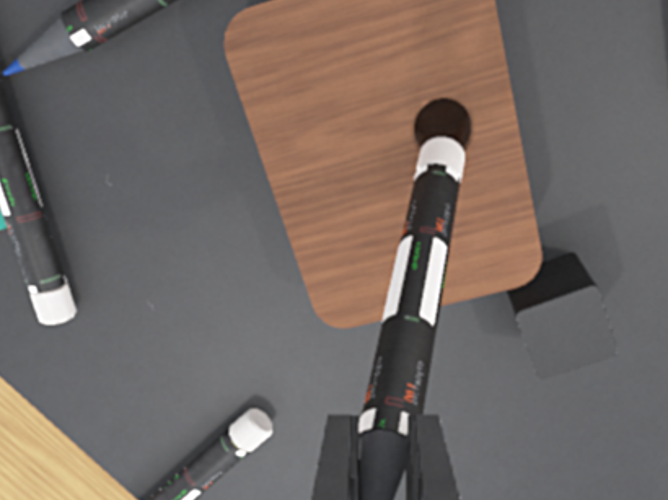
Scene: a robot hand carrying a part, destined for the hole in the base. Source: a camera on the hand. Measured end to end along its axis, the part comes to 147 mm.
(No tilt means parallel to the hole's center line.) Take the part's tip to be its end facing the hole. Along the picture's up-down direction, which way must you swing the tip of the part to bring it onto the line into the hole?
Downward
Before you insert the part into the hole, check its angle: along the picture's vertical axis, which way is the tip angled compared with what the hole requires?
Up
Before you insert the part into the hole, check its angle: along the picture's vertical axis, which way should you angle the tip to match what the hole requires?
Down
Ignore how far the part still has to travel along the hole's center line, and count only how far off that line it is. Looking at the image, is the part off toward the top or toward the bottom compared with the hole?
It's off toward the bottom of the image.
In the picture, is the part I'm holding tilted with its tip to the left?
No
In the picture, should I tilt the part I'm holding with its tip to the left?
Yes
